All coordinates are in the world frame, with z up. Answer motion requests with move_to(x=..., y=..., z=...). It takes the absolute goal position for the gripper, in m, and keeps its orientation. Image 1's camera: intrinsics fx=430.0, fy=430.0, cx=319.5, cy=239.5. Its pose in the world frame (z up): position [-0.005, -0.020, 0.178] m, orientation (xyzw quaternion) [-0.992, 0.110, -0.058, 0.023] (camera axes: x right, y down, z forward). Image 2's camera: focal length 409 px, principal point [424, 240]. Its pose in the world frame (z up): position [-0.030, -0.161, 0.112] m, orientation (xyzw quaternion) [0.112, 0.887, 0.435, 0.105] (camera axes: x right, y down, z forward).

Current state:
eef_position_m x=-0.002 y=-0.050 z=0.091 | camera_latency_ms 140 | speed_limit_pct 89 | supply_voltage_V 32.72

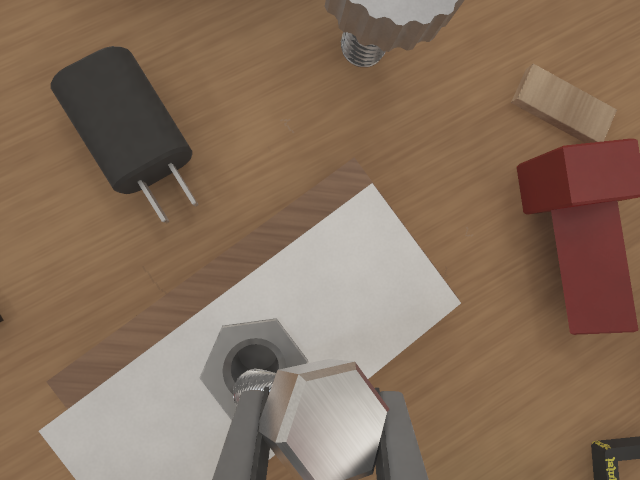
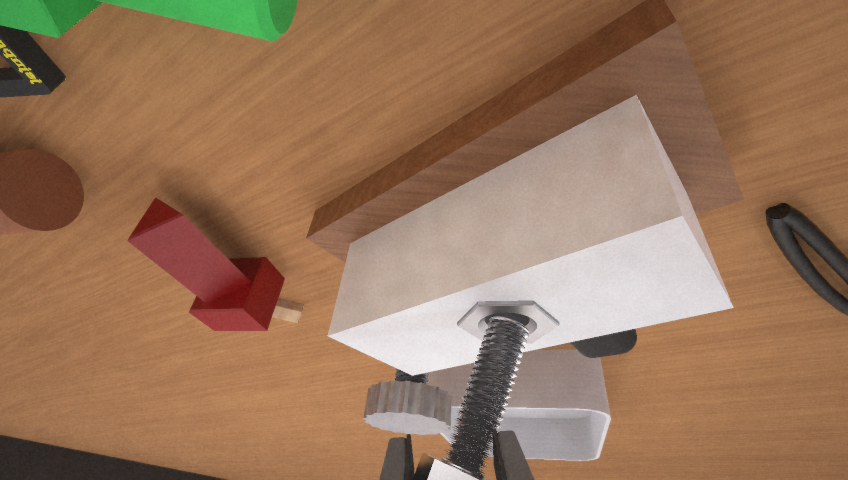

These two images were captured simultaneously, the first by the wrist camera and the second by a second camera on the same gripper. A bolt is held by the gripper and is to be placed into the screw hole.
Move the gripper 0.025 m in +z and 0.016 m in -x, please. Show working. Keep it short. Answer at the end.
Now at x=-0.002 y=-0.050 z=0.091
Move by x=-0.016 y=0.000 z=0.025
x: -0.002 - 0.016 = -0.018
y: -0.050 + 0.000 = -0.050
z: 0.091 + 0.025 = 0.116
Answer: move_to(x=-0.018, y=-0.050, z=0.116)
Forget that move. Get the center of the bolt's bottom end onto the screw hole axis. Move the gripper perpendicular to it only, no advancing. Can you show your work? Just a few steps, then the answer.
Now at x=-0.002 y=-0.050 z=0.091
Move by x=0.001 y=0.005 z=0.000
x: -0.002 + 0.001 = -0.001
y: -0.050 + 0.005 = -0.045
z: 0.091 + 0.000 = 0.091
Answer: move_to(x=-0.001, y=-0.045, z=0.091)
